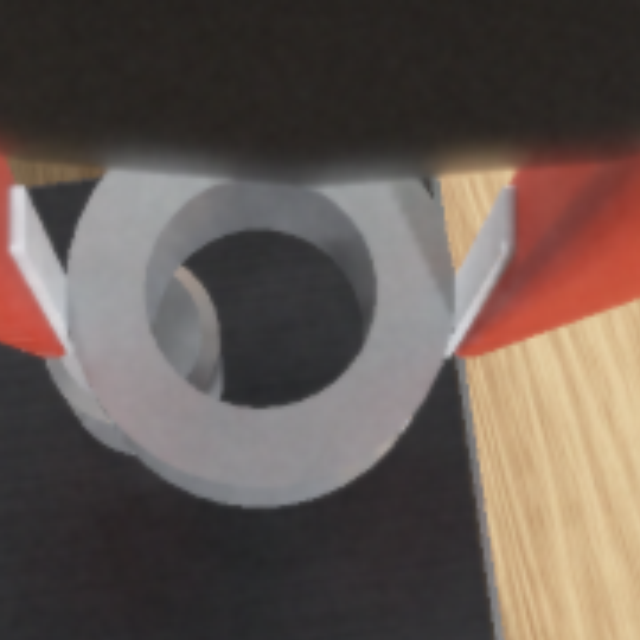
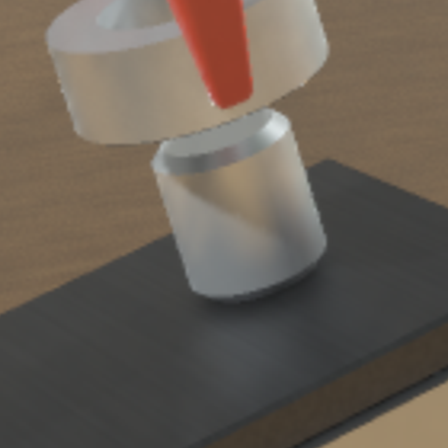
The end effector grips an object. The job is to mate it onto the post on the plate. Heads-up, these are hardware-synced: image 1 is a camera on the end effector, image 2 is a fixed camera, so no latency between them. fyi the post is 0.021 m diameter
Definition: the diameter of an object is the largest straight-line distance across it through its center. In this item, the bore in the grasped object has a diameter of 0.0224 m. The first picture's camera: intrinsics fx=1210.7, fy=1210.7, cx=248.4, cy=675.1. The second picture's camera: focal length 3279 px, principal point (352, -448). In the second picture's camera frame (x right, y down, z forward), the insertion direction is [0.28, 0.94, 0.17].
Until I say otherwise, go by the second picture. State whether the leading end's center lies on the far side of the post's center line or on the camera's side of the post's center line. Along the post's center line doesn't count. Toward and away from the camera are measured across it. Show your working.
The second picture: leading end at (202, 87), post at (216, 130)
The first picture: leading end at (259, 333), post at (129, 332)
Let g be the gap along the axis, d the offset away from the second picture's camera, and s the offset to the right in the second picture
s ≈ -0.1 mm
In the second picture it looks 6.3 mm out along the axis: 0.95 g + 0.32 d = 6.3
In the first picture it looks 13.2 mm across the axis (right is positive): -0.85 d + 0.52 s = 13.2
Solving: g = 11.9 mm, d = -15.6 mm
Answer: Camera's side

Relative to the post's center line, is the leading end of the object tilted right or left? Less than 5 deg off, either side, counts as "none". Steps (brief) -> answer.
Leading end at (202, 87)
10 mm back along its center line: (181, 22)
If it were straight, that would be at (181, 22)
The difference has a component of 0.0 px right
At about 7.14 px/mm, that's 0.0 / 7.14 = 0.0 mm
Its rear end leans asin(0.0 / 10) = 0° that way
Answer: none
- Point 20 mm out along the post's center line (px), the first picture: (109, 276)
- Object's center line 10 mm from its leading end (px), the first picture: (260, 304)
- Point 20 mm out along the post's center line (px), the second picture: (176, 4)
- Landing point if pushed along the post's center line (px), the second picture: (226, 164)
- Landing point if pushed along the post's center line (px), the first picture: (258, 361)
